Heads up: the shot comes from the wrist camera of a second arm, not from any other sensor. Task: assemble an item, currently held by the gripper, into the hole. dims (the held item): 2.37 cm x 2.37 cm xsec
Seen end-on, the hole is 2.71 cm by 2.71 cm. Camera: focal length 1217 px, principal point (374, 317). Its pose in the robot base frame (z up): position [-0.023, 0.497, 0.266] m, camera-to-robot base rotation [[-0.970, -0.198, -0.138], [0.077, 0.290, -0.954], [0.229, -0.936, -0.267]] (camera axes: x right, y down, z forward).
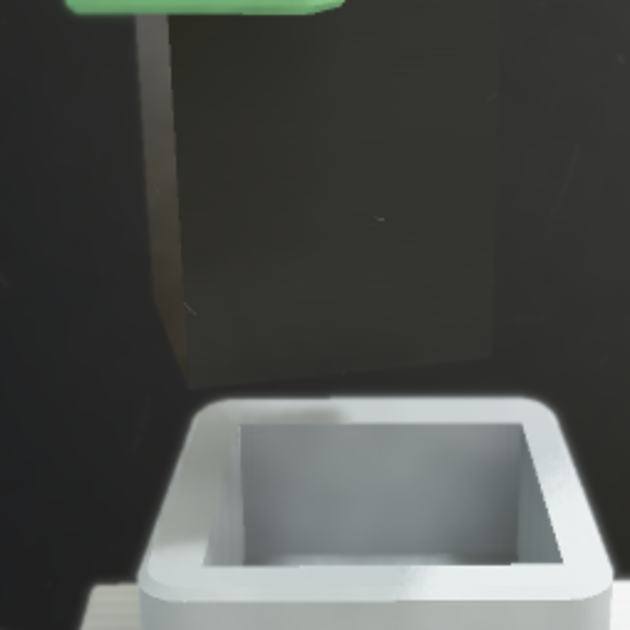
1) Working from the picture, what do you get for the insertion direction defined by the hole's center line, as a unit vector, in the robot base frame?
[-0.24, -0.02, -0.97]
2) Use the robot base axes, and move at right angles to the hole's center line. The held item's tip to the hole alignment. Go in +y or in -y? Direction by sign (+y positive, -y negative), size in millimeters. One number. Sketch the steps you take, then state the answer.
Move right ≈ 5.9 mm, along [-0.97, 0.05, 0.24]
Move away from the camera ≈ -4.0 mm, along [-0.04, -1.00, 0.03]
y: 5.9 × 0.05 + -4.0 × -1.0 = 4.3 mm
Final answer: 4.3
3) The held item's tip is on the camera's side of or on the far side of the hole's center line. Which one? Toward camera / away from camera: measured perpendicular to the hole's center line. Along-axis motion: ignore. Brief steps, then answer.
Tip at (309, 326), hole at (381, 485)
Gap along the axis ≈ 13.1 mm
Pushed straight in, it lands at (312, 466)
Its miss has a component of 19.9 px away from the camera
Scale that way ≈ 5.0 px/mm
Offset = 19.9 / 5.0 = 4.0 mm
Final answer: far side
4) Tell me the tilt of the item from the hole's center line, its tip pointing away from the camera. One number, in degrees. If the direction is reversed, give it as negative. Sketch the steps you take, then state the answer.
Tip at (309, 326)
20 mm back along its center line: (304, 88)
If it were straight, that would be at (304, 88)
The difference has a component of 0.0 px away from the camera
At about 1.67 px/mm, that's 0.0 / 1.67 = 0.0 mm
Its rear end leans asin(0.0 / 20) = 0° that way
Final answer: 0
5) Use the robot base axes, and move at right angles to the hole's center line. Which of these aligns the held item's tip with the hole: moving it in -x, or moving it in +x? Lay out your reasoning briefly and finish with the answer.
Move right ≈ 5.9 mm, along [-0.97, 0.05, 0.24]
Move away from the camera ≈ -4.0 mm, along [-0.04, -1.00, 0.03]
x: 5.9 × -0.97 + -4.0 × -0.04 = -5.6 mm
Final answer: -x
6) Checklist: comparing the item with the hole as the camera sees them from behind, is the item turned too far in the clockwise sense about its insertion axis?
No
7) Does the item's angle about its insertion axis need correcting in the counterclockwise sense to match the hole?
No.
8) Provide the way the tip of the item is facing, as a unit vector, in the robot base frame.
[-0.24, -0.02, -0.97]
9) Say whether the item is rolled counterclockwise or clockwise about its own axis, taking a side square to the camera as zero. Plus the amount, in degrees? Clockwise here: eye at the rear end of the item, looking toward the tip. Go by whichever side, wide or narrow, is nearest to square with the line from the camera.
13° counterclockwise
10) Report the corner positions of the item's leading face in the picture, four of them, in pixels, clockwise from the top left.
(153, 298), (401, 277), (491, 357), (188, 389)
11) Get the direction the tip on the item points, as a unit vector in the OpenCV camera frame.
[0.01, 0.95, 0.31]
